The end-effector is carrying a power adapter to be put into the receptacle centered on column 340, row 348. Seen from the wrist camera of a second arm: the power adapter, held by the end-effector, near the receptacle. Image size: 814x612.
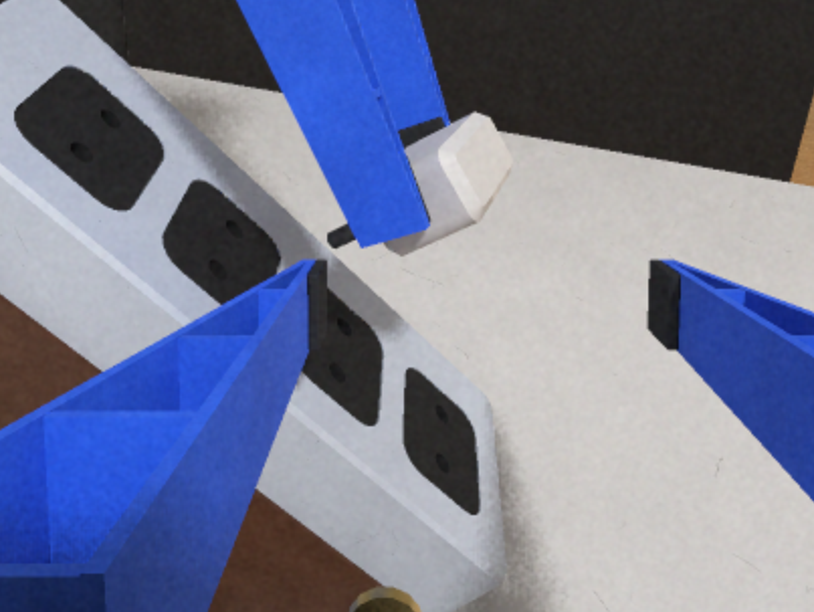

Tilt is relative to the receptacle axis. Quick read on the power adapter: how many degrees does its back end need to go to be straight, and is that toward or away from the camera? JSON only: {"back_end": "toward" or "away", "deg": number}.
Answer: {"back_end": "away", "deg": 6.2}

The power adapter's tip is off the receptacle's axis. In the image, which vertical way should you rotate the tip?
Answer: Down

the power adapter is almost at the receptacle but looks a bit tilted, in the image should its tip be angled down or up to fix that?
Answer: its tip should be angled down.

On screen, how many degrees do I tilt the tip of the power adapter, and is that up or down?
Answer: 11.2°, down

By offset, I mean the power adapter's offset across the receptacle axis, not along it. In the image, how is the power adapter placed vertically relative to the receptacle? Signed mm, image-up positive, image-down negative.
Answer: +24 mm

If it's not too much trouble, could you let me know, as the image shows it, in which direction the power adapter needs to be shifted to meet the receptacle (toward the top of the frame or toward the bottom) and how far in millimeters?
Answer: Toward the bottom of the frame, 24 mm

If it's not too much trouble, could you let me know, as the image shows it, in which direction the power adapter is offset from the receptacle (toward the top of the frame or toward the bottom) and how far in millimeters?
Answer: Toward the top of the frame, 24 mm

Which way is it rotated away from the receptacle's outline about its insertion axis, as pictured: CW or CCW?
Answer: CW

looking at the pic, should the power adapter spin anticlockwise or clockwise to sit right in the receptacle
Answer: anticlockwise

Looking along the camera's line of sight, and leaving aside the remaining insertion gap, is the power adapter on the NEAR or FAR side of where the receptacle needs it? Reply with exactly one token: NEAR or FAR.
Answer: NEAR
